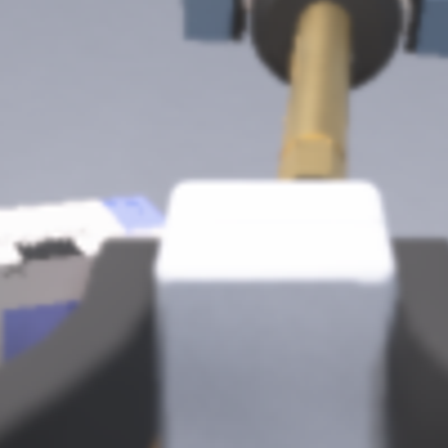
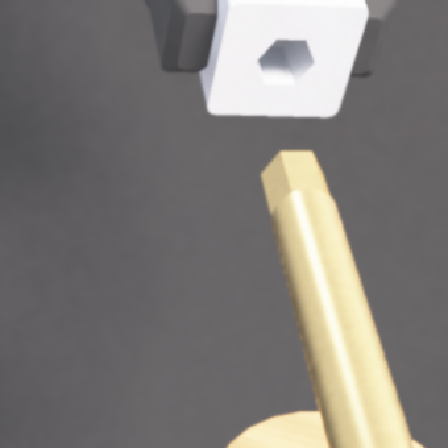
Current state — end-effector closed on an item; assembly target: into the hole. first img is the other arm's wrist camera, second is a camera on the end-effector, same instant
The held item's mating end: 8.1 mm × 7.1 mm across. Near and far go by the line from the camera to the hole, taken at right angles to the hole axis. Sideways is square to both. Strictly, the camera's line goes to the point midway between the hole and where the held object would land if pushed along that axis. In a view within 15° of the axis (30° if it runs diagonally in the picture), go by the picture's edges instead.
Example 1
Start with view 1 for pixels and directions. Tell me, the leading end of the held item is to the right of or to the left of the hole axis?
right
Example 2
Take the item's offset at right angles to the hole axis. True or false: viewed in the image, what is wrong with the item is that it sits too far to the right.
True
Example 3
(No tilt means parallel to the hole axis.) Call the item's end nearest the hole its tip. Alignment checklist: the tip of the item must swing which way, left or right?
right
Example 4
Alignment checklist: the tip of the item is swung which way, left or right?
left
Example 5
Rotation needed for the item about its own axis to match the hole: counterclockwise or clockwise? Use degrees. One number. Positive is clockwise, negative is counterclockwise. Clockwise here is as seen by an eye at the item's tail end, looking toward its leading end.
3
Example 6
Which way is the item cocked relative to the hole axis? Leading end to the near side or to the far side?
far side
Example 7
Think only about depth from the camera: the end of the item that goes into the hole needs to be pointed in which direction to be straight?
Toward the camera
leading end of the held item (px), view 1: (310, 199)
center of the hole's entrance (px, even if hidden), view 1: (275, 275)
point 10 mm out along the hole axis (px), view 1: (275, 242)
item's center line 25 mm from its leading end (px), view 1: (316, 122)
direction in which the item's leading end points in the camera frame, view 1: [-0.11, 0.41, -0.90]
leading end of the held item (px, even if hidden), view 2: (291, 172)
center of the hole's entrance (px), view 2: (285, 62)
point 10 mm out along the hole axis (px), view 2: (298, 103)
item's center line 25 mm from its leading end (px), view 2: (324, 289)
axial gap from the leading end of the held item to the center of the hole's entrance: 0.0253 m
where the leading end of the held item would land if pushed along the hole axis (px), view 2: (258, 61)
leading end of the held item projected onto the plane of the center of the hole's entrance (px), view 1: (315, 276)
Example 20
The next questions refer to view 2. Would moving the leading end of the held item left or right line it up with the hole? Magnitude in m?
0.0036 m right
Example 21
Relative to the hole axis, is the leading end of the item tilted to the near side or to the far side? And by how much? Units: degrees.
7° to the far side
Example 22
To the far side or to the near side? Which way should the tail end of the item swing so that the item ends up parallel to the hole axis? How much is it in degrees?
7° to the far side
